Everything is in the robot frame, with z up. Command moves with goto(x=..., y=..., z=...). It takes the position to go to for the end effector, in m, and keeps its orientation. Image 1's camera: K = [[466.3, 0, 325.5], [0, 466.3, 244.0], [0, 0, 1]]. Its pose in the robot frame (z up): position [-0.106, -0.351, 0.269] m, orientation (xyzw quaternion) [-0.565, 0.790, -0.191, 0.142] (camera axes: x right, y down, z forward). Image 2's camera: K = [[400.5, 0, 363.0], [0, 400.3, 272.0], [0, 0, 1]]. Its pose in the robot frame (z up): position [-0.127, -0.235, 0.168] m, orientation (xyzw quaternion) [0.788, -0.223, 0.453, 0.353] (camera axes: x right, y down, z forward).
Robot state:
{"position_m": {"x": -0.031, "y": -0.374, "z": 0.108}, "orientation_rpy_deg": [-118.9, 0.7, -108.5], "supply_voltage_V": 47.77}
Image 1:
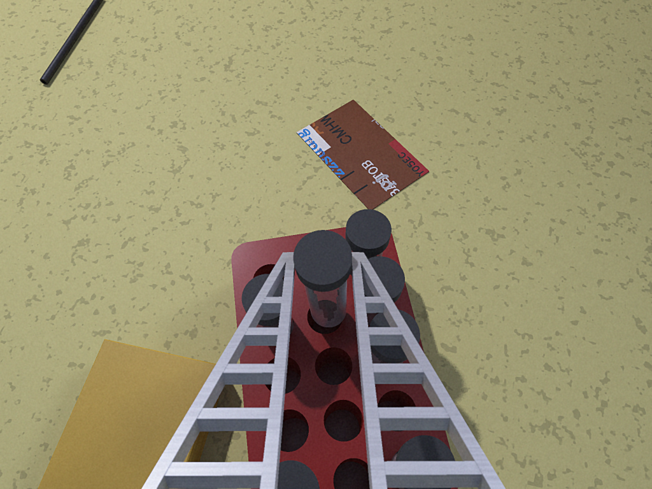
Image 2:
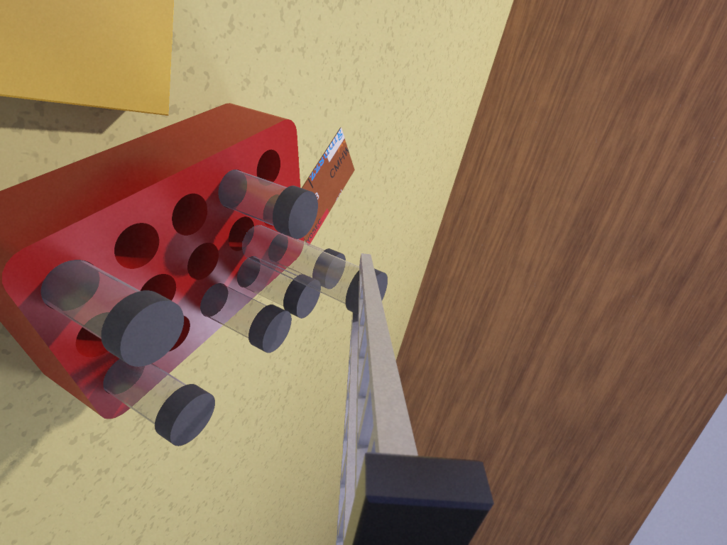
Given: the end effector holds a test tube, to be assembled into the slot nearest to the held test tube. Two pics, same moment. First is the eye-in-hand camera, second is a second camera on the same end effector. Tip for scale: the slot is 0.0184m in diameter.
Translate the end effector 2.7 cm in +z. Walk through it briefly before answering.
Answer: Now at {"x": -0.031, "y": -0.374, "z": 0.108}
Move by {"x": 0.000, "y": 0.000, "z": 0.027}
x: -0.031 + 0.000 = -0.031
y: -0.374 + 0.000 = -0.374
z: 0.108 + 0.027 = 0.135
Answer: goto(x=-0.031, y=-0.374, z=0.135)
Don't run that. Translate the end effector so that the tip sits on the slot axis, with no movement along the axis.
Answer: goto(x=-0.031, y=-0.372, z=0.108)
